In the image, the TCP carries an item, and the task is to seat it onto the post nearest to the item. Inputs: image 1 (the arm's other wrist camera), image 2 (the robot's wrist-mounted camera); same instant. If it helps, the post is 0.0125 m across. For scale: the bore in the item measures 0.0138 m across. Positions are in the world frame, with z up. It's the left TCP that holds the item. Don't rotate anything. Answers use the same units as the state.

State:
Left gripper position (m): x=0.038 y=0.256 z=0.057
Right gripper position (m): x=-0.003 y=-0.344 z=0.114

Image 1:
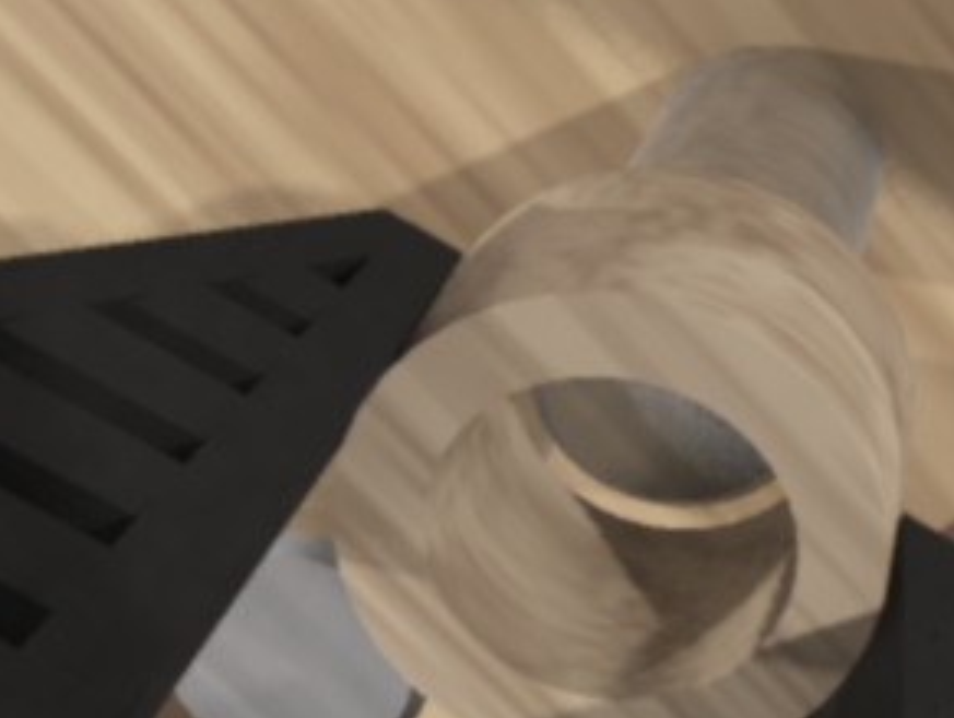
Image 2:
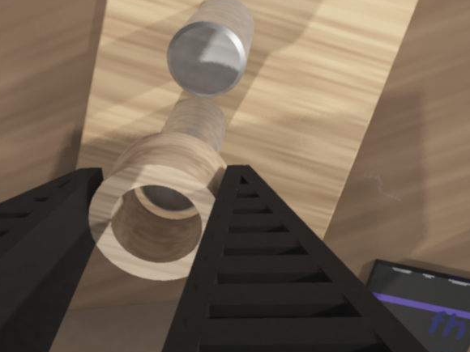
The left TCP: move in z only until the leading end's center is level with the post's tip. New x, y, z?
x=0.038 y=0.256 z=0.057
